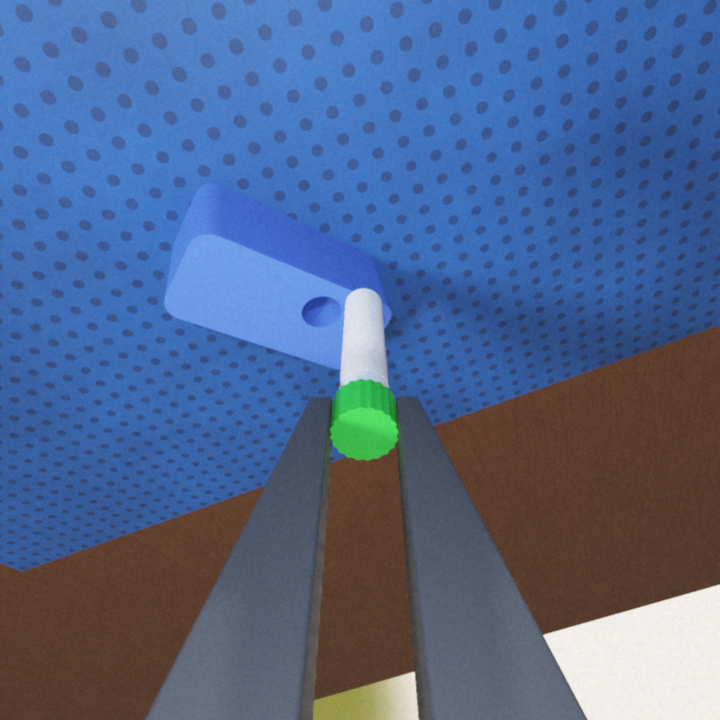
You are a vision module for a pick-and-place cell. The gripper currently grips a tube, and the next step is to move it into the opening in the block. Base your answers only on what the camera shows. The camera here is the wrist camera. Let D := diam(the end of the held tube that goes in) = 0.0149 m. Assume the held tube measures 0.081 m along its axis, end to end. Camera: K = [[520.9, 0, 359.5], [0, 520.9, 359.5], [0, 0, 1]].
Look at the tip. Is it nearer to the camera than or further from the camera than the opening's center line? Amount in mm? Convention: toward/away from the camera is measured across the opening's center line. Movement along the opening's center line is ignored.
Nearer, 1.2 mm
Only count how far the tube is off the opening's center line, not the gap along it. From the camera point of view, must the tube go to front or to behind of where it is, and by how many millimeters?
To behind, 1.2 mm
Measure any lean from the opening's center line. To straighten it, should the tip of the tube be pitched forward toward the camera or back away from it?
The tip should be pitched forward toward the camera.
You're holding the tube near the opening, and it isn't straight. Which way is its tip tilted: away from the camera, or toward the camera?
away
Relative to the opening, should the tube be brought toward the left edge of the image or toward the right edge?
It should be brought toward the left edge.
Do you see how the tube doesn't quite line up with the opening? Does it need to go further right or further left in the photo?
It needs to go further left.
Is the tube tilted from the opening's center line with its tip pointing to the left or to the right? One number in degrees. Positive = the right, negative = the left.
7
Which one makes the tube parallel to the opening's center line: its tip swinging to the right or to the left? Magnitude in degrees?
Left, 7 degrees
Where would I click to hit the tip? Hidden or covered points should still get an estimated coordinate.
[363, 304]
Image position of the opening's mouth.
[321, 312]
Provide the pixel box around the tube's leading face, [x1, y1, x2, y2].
[347, 289, 380, 319]
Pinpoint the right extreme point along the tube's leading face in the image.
[379, 301]
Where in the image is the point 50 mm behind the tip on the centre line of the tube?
[363, 371]
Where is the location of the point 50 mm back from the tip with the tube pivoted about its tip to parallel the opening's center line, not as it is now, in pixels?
[387, 397]
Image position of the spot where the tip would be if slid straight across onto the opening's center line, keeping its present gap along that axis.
[322, 315]
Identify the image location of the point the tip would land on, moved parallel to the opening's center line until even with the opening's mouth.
[362, 301]
